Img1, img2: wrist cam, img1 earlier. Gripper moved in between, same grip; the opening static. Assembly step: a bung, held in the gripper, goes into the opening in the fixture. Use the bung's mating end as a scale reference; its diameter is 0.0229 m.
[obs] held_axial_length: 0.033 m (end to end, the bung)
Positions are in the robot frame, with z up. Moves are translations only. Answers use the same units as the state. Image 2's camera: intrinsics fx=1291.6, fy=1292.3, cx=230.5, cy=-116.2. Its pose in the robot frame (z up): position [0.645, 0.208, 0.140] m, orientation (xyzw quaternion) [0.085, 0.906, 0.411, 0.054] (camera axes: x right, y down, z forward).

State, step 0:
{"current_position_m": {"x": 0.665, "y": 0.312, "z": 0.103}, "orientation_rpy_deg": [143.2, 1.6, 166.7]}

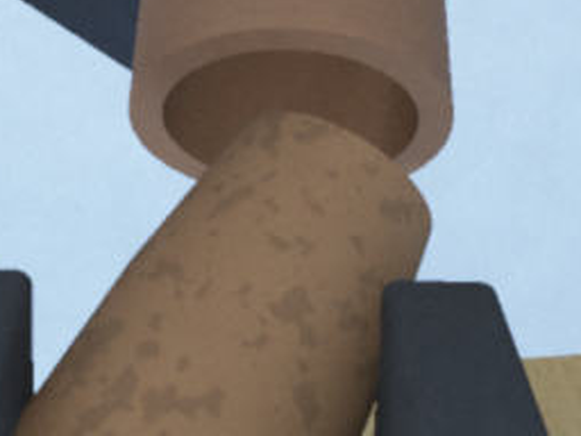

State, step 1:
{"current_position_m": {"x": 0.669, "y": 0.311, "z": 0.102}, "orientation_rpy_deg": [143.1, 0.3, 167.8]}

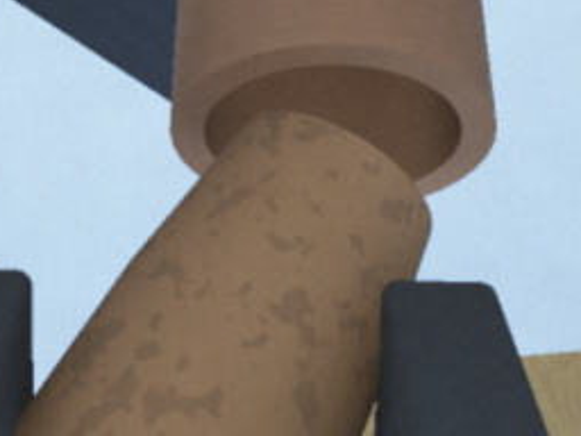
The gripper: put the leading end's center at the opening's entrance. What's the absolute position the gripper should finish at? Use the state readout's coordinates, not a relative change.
{"x": 0.669, "y": 0.312, "z": 0.097}
